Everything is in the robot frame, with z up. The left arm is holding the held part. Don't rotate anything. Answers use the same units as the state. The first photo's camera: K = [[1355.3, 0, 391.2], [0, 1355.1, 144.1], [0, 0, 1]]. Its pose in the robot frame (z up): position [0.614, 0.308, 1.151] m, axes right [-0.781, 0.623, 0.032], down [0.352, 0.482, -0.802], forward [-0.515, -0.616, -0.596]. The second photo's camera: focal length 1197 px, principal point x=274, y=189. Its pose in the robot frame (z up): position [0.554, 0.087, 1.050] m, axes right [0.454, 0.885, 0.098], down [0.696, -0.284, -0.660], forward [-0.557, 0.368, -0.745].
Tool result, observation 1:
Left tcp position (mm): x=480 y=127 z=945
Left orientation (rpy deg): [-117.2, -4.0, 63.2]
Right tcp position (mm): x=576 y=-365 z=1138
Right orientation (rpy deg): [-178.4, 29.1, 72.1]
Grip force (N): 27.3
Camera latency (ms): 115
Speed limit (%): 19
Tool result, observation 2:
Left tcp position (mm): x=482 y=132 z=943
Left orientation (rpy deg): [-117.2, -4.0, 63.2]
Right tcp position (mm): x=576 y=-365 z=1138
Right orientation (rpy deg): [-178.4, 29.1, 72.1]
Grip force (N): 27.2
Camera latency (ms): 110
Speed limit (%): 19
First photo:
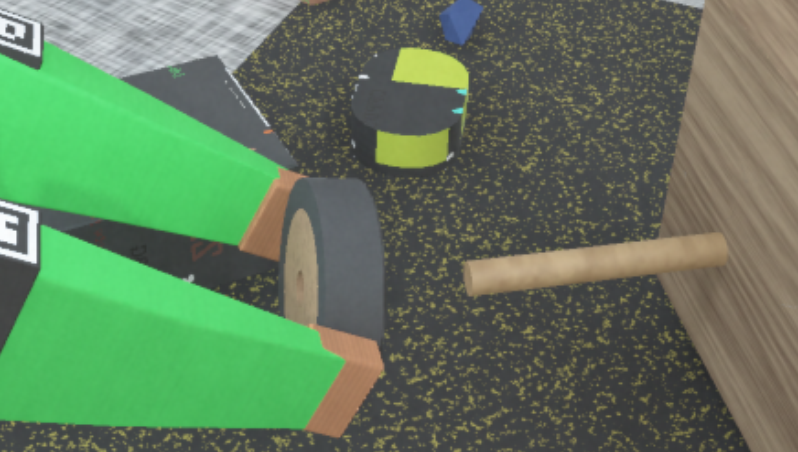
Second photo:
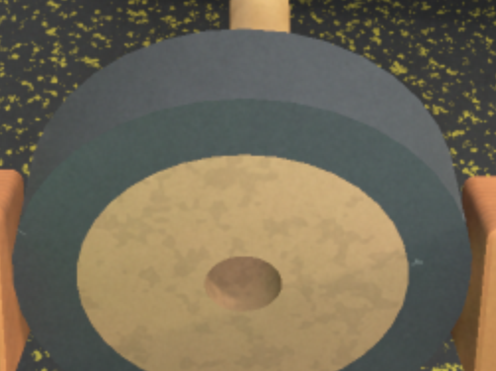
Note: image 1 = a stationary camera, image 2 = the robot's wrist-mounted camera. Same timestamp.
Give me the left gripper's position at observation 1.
x=480 y=127 z=945
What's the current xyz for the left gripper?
x=482 y=132 z=943
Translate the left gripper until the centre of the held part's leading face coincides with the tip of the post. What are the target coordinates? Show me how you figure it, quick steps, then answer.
Now at x=482 y=132 z=943
Move by x=-21 y=13 z=1
x: 482 - 21 = 461
y: 132 + 13 = 145
z: 943 + 1 = 944
=> x=461 y=145 z=944
